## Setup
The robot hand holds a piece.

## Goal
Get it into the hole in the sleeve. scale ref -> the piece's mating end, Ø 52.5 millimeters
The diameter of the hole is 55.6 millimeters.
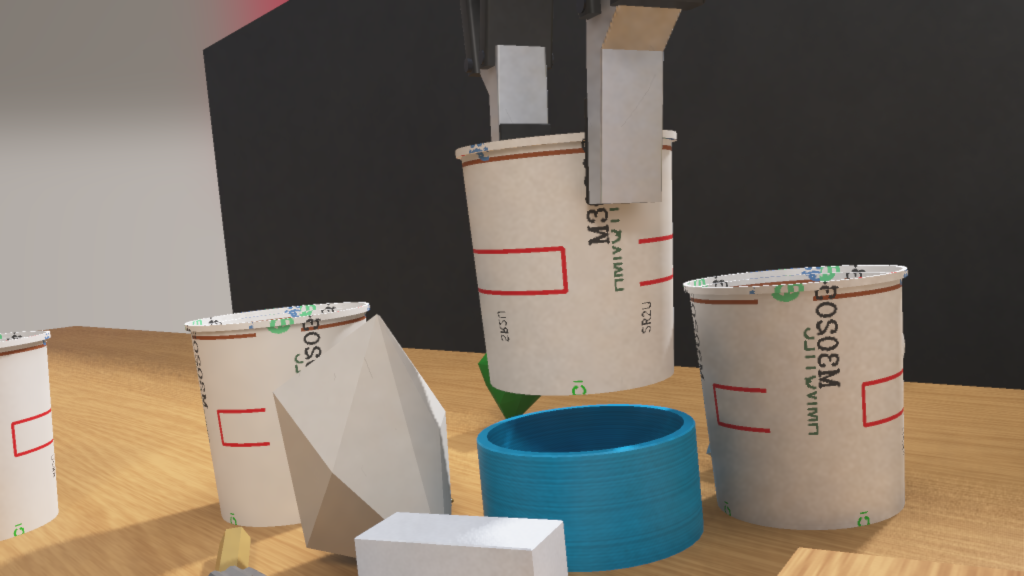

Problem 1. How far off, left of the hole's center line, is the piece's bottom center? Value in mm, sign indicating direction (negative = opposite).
-0.5
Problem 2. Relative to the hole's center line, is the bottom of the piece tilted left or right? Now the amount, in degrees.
1° left
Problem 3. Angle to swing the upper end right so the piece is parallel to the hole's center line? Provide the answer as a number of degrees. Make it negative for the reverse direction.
-1
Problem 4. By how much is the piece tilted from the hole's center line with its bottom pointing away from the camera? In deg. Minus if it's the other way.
2
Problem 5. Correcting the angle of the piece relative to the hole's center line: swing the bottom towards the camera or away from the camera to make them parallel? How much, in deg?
2° towards
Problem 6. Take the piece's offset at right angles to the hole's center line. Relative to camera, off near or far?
Far
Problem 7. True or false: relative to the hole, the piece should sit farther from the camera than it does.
False
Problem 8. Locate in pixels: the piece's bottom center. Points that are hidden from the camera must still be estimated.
(581, 375)
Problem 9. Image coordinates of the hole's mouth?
(584, 426)
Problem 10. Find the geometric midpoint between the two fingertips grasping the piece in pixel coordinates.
(567, 205)
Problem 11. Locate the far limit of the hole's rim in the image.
(582, 407)
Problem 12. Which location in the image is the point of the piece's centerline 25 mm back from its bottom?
(575, 288)
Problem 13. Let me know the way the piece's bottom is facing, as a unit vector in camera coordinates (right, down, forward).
[0.08, 0.99, 0.09]
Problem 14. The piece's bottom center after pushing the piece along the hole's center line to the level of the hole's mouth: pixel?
(585, 422)
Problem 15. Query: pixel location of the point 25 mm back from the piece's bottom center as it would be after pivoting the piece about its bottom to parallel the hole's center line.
(573, 288)
